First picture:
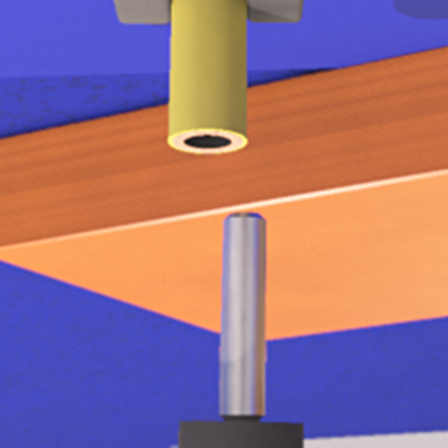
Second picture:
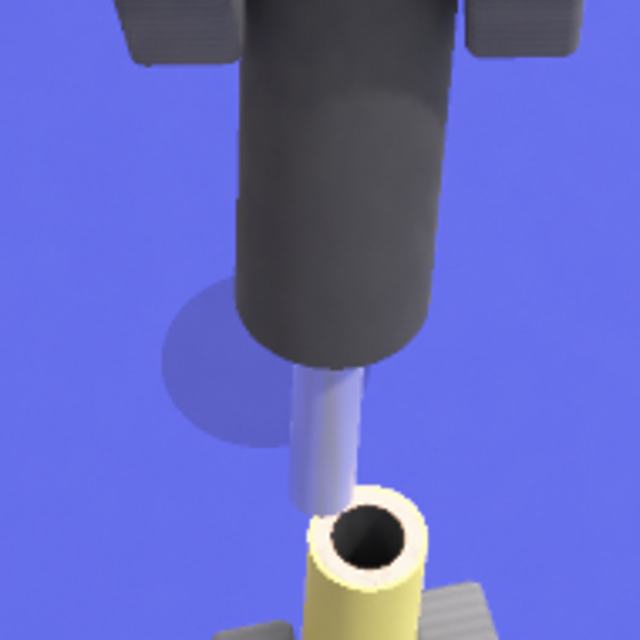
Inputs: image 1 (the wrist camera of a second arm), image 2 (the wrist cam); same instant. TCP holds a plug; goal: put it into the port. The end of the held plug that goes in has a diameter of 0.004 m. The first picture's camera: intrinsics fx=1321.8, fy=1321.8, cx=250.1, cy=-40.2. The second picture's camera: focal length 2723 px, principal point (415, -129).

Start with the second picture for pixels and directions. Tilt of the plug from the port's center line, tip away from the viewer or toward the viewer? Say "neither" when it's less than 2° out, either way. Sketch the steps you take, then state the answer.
If it were straight, the plug would be seen about 32° from end-on
It's seen about 38° from end-on
Its back end leans 38 - 32 = 6° away from the viewer, so its tip points toward the viewer
Answer: Toward
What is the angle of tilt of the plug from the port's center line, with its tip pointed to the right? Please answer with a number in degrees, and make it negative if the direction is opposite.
1
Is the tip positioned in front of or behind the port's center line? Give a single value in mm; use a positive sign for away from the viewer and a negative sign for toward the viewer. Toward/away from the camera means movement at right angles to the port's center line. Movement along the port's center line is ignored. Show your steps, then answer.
The second picture: tip at (320, 496), port at (368, 537)
The first picture: tip at (245, 214), port at (207, 141)
Let g be the gap along the axis, d the offset away from the second picture's camera, and s the offset to the right in the second picture
s ≈ -3.1 mm
In the second picture it looks 2.1 mm out along the axis: 0.52 g + 0.85 d + 0.01 s = 2.1
In the first picture it looks 6.6 mm out along the axis: 0.95 g + 0.29 d - 0.08 s = 6.6
Solving: g = 7.3 mm, d = -1.9 mm
Answer: -1.9
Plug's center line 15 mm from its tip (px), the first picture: (242, 385)
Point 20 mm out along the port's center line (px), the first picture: (205, 360)
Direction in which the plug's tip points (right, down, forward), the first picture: [0.02, -0.94, 0.35]
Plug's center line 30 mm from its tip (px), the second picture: (341, 140)
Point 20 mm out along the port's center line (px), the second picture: (386, 348)
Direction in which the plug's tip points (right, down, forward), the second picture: [-0.06, 0.77, 0.63]
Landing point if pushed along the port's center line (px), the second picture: (316, 561)
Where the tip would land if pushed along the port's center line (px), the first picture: (245, 138)
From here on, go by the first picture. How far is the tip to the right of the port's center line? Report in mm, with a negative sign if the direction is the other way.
3.5
